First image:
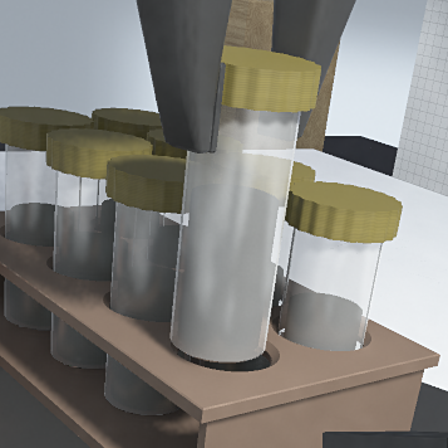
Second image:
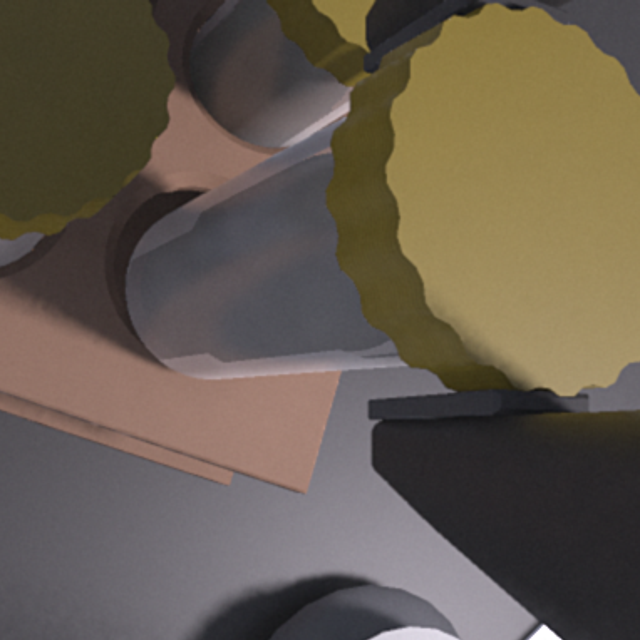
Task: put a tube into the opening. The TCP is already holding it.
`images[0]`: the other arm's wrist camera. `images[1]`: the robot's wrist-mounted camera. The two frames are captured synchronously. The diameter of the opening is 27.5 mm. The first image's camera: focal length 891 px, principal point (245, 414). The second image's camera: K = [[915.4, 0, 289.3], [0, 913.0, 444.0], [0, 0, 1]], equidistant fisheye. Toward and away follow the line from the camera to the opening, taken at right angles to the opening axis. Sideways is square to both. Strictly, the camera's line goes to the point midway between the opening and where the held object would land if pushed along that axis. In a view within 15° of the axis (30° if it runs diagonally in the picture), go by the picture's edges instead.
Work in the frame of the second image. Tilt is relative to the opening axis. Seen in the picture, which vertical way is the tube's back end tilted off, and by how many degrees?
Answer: Down, 2°
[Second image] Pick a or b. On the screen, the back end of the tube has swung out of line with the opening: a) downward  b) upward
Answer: a
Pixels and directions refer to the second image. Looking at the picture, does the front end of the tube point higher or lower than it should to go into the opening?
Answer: higher
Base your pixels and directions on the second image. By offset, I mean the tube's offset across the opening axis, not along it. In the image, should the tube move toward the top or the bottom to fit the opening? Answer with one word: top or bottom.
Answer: top
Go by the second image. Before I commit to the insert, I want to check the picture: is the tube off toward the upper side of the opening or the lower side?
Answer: It's off toward the lower side in the picture.
